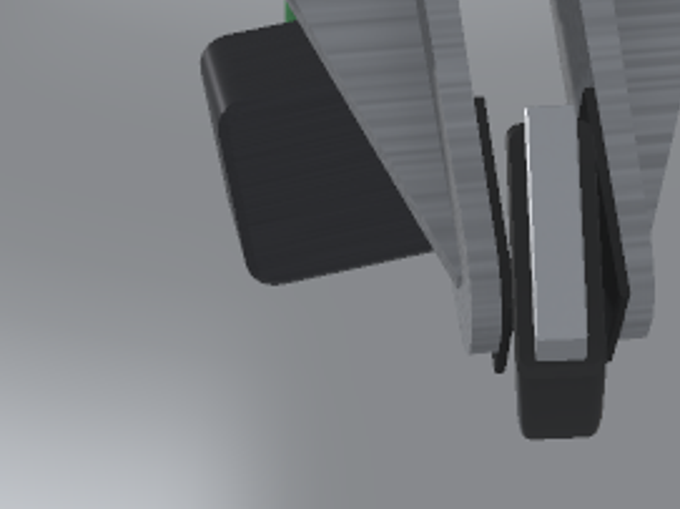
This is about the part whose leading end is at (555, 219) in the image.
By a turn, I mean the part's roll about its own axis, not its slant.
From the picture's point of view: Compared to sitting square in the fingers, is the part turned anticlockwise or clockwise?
clockwise
